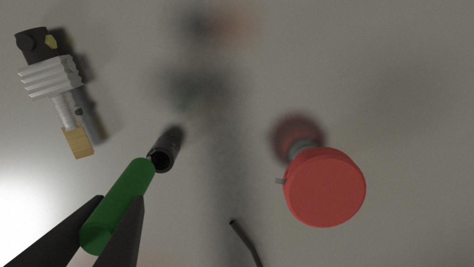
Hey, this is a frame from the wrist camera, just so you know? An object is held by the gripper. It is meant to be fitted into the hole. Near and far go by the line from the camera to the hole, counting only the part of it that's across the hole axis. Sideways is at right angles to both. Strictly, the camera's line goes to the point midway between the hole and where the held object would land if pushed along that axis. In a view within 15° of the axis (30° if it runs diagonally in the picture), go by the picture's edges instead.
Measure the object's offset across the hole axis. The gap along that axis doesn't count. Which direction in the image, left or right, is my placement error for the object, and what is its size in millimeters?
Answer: Left, 5.8 mm
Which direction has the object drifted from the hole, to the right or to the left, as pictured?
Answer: It has drifted to the left.
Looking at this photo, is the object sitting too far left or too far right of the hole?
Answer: It's sitting too far left.
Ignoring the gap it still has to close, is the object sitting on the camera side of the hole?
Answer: Yes
